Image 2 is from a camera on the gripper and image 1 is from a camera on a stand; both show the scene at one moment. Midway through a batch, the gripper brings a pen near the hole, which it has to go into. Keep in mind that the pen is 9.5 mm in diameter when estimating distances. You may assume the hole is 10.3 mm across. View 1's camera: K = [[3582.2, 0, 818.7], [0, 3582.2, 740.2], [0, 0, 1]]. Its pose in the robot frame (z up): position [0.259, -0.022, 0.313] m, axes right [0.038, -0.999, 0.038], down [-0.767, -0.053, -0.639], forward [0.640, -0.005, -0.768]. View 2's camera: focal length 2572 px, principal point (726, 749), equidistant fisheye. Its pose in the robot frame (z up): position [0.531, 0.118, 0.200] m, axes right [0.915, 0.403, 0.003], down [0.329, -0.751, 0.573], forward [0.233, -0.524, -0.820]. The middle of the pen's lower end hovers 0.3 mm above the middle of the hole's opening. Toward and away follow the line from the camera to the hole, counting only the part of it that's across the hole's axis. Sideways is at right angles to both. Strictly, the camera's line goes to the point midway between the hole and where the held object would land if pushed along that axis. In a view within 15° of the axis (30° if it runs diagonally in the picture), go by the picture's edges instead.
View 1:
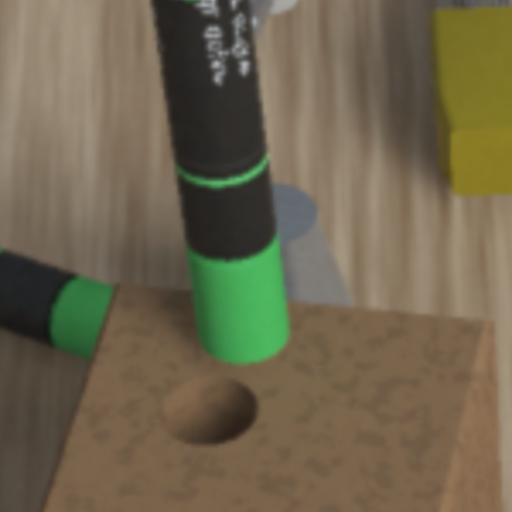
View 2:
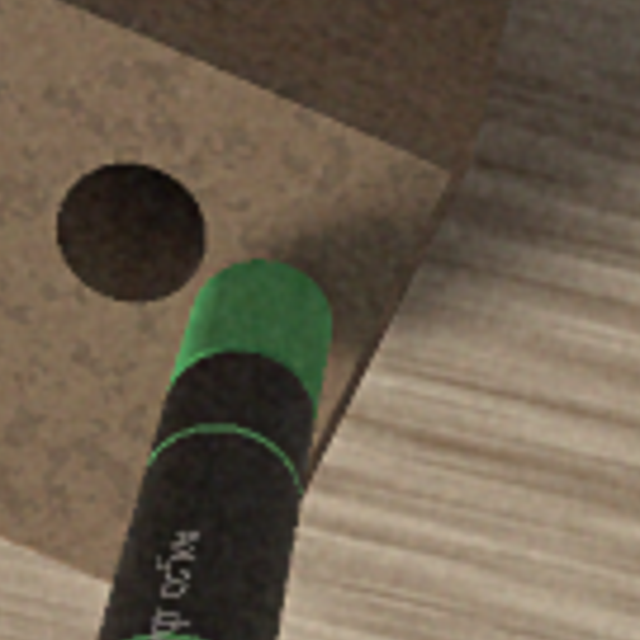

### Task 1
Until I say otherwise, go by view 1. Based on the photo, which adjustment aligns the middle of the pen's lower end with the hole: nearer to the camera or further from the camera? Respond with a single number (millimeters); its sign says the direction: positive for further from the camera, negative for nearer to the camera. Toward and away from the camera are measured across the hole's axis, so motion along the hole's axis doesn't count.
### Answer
-9

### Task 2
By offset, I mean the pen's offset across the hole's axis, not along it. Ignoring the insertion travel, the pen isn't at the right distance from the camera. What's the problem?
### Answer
It's too far from the camera.

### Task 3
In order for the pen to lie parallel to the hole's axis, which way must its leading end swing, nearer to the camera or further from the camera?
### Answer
Further

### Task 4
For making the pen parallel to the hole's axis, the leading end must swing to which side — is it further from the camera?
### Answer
Yes

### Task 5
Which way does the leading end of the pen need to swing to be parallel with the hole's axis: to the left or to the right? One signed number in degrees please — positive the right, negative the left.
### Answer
-1

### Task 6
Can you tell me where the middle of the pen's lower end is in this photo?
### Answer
(245, 340)

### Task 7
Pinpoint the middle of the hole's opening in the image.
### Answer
(208, 410)

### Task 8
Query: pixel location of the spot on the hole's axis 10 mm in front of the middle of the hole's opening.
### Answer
(199, 341)

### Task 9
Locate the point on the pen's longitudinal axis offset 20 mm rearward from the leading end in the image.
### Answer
(225, 191)

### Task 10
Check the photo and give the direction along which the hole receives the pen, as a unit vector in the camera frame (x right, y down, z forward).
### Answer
[-0.04, 0.64, 0.77]

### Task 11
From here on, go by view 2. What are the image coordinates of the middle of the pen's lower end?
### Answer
(263, 318)

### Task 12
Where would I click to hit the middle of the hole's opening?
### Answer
(131, 233)

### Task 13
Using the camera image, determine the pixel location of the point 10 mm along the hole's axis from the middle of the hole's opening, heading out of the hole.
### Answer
(99, 296)

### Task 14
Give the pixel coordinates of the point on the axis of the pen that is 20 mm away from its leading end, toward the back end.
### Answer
(229, 459)

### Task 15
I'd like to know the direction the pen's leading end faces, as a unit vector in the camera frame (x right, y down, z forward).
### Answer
[-0.06, -0.57, 0.82]

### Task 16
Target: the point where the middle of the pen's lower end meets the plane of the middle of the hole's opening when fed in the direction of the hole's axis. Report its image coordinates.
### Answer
(263, 315)

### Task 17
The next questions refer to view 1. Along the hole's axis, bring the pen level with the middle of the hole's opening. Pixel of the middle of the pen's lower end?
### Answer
(245, 343)

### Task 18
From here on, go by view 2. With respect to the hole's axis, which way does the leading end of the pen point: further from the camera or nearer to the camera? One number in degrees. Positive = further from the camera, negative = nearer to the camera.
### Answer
+1
